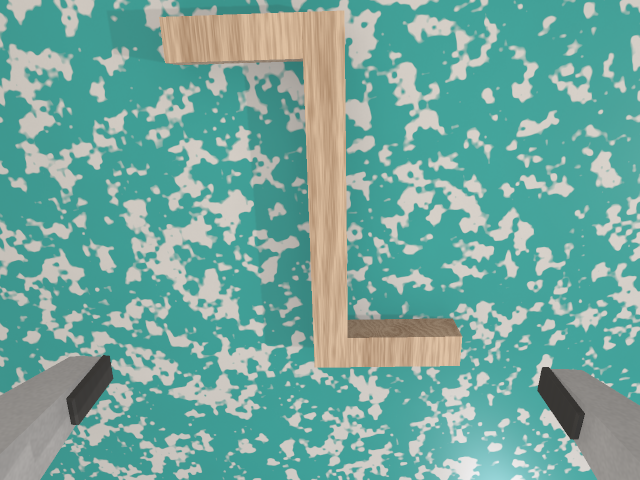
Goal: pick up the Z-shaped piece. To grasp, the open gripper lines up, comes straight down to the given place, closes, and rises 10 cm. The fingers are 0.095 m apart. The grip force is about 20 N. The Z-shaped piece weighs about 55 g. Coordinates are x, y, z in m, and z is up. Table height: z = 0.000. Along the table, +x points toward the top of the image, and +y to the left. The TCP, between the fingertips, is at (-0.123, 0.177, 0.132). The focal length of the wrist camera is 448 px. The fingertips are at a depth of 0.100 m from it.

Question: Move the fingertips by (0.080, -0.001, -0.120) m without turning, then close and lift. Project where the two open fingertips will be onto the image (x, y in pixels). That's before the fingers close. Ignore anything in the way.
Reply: (218, 35) and (445, 39)

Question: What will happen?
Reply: A finger hits the Z-shaped piece on the way in.
